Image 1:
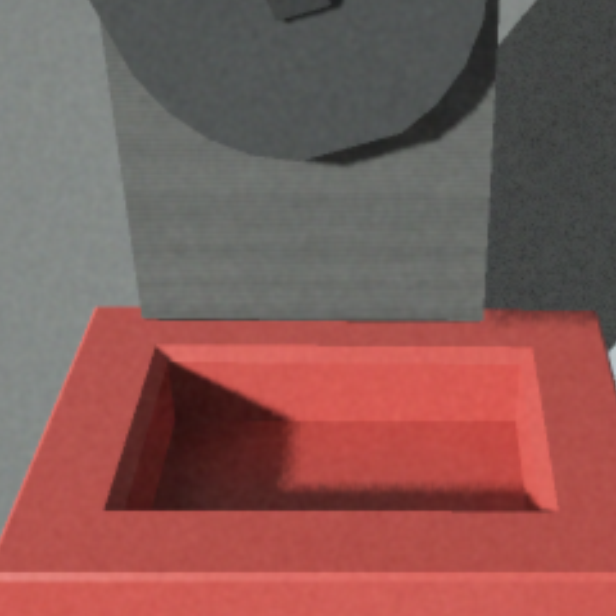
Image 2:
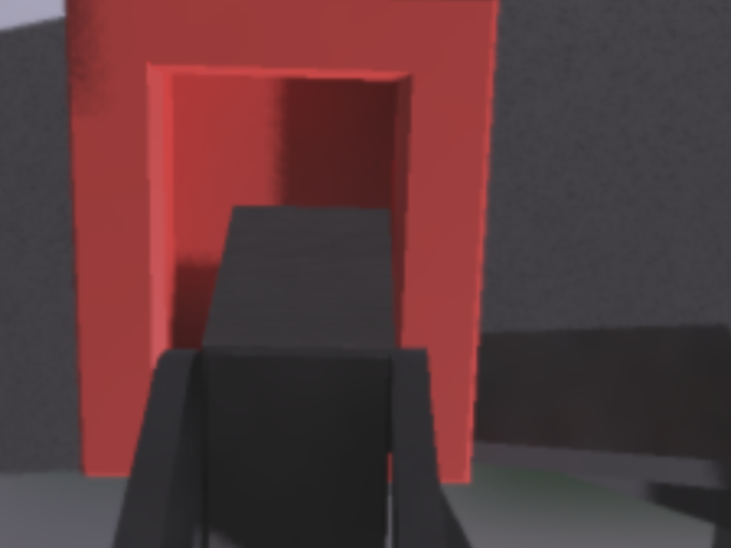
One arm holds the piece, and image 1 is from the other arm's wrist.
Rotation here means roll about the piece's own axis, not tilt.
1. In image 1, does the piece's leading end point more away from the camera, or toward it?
away

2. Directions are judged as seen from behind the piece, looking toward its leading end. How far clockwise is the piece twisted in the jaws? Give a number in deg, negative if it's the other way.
2
